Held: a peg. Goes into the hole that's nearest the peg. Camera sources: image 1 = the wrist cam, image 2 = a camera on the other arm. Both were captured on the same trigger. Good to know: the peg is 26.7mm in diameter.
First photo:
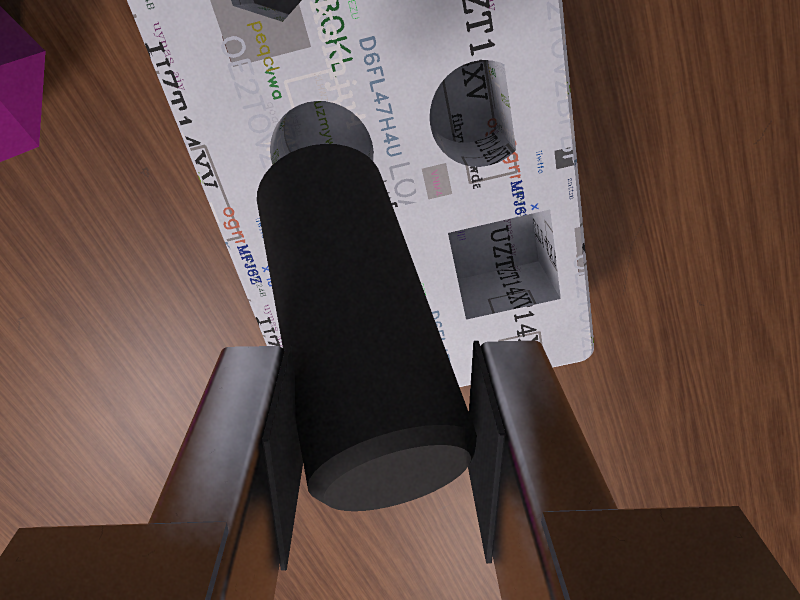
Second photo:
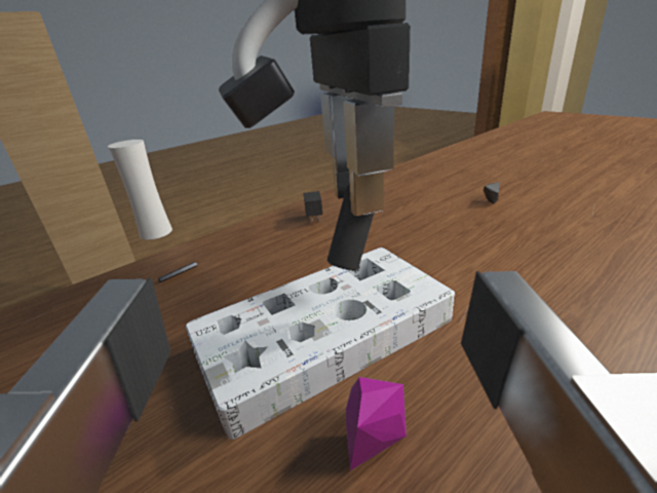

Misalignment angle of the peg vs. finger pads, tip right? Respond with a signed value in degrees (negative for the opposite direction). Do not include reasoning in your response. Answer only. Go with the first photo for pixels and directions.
-13

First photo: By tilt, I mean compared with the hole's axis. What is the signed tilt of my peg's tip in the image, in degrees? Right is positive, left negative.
-13°

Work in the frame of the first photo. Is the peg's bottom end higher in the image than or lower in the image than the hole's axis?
Higher

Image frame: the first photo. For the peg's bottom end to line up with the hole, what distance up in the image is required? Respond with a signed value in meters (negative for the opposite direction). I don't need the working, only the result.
-0.0033

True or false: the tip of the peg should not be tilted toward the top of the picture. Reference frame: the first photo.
True
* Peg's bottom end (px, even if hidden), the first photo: (319, 189)
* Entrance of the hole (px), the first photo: (322, 154)
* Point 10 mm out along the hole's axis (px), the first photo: (319, 164)
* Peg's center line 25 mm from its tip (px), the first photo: (343, 278)
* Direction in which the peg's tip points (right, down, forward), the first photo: [-0.26, -0.77, 0.58]
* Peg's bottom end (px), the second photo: (342, 266)
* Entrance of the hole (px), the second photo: (350, 309)
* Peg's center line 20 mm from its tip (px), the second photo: (348, 242)
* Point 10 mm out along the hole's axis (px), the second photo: (349, 300)
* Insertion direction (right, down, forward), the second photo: [0.08, 0.87, 0.48]
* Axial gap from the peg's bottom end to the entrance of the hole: 0.0426 m
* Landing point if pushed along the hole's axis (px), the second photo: (345, 308)
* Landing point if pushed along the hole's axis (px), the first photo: (332, 142)
